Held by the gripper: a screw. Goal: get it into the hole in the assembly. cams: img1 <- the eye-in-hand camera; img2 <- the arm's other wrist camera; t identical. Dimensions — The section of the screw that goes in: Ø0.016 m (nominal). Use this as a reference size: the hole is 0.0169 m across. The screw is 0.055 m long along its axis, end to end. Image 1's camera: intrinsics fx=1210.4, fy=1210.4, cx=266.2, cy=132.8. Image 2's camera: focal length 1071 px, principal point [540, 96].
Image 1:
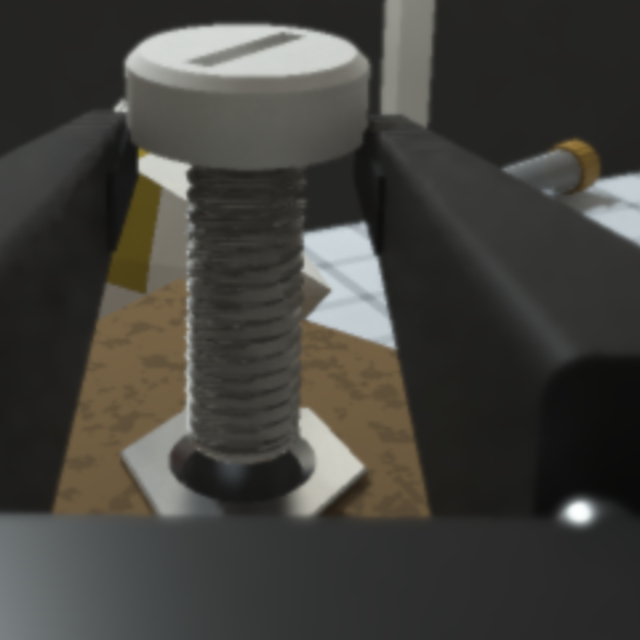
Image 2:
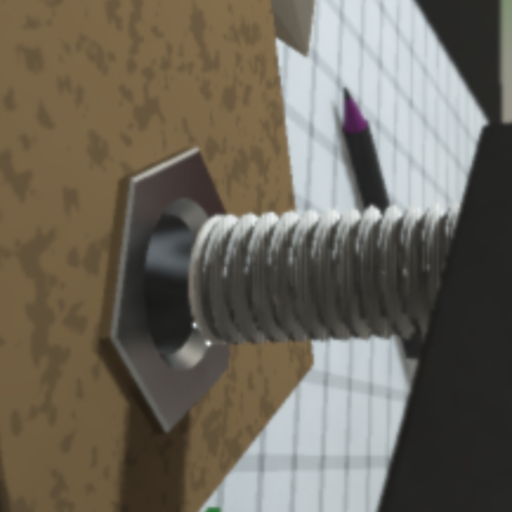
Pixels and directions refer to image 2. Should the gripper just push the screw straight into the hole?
Yes. It's lined up and straight, so slide it straight in.
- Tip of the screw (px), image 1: [242, 434]
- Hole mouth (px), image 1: [242, 458]
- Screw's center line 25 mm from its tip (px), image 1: [245, 268]
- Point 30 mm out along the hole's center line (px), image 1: [245, 260]
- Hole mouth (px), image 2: [185, 283]
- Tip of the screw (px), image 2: [215, 279]
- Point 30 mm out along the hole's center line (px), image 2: [427, 272]
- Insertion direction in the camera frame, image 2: [-0.99, 0.06, 0.12]
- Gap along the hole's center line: 3.7 mm
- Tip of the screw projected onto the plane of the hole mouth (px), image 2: [186, 281]
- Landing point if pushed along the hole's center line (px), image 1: [242, 457]
